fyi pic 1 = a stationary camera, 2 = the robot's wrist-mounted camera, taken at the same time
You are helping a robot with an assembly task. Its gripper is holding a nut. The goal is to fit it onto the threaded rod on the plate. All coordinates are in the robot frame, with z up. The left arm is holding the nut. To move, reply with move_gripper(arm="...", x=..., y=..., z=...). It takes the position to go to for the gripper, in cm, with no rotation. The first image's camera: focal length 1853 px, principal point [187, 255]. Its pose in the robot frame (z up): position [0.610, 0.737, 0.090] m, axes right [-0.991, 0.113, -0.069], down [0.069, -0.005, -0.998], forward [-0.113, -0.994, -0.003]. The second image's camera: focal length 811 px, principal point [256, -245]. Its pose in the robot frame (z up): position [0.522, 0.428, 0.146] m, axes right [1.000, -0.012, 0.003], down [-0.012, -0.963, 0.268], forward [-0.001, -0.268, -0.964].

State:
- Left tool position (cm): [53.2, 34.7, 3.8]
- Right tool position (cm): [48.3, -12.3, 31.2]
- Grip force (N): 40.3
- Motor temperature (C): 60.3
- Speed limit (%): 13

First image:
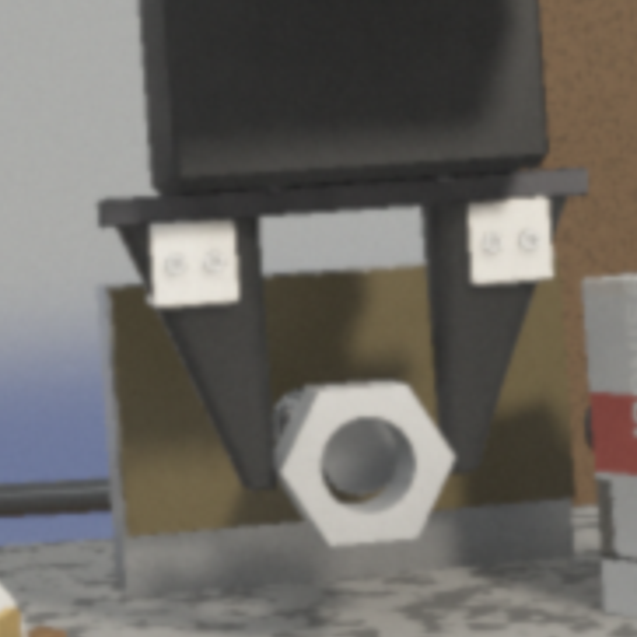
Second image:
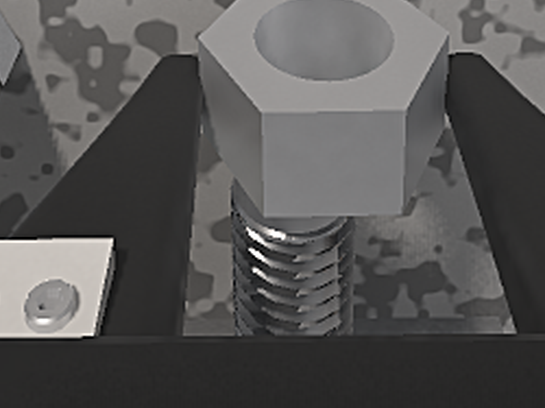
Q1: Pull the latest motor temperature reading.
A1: 60.3 C
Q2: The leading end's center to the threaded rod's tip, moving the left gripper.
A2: move_gripper(arm="left", x=52.7, y=33.7, z=3.8)
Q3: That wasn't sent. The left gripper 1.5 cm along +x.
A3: move_gripper(arm="left", x=54.7, y=34.7, z=3.8)
